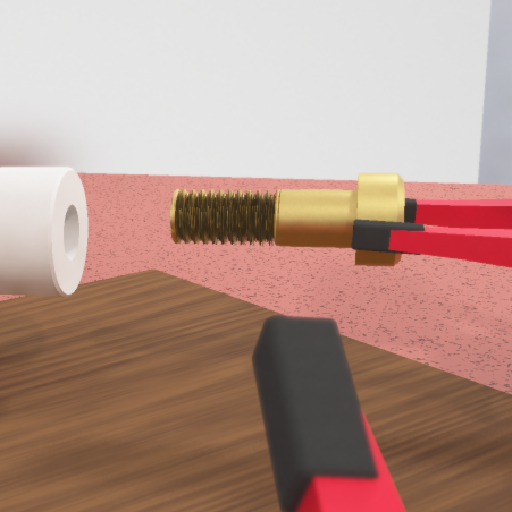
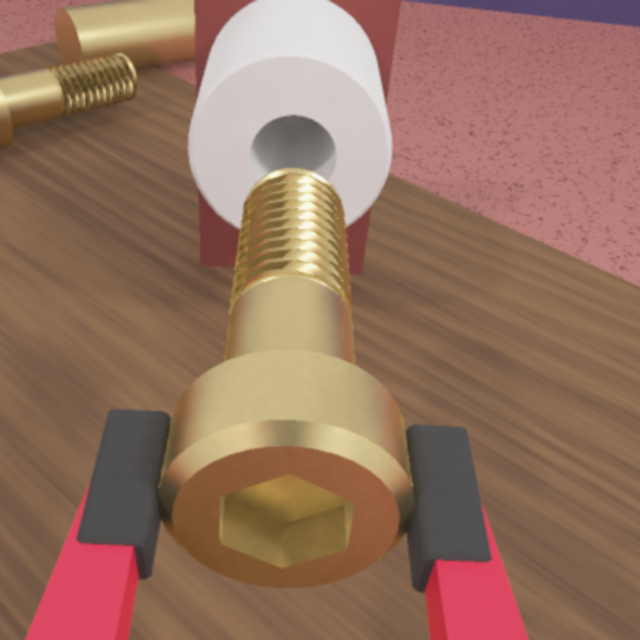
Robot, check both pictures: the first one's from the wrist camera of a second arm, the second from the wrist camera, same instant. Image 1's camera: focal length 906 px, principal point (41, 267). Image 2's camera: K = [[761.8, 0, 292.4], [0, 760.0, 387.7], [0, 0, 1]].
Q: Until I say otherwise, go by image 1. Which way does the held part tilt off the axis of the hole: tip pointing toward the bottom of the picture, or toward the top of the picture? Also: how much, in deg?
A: 0 deg

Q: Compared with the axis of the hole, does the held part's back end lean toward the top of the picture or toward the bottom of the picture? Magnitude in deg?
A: 0 deg

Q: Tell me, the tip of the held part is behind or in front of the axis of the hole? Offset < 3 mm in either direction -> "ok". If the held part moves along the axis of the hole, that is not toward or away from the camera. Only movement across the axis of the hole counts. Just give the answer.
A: ok

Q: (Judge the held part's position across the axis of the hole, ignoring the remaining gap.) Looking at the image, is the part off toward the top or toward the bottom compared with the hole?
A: It's off toward the top of the image.
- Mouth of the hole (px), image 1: (71, 232)
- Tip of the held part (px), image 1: (174, 216)
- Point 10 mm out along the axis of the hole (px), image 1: (97, 232)
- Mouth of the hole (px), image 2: (293, 157)
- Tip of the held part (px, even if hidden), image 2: (293, 213)
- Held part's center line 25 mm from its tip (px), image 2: (291, 287)
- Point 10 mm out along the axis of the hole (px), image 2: (292, 177)
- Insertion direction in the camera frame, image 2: [0.01, -0.67, 0.74]
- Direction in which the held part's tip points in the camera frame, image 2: [0.01, -0.67, 0.74]
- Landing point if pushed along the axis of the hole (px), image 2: (295, 130)
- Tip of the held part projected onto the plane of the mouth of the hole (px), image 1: (70, 214)
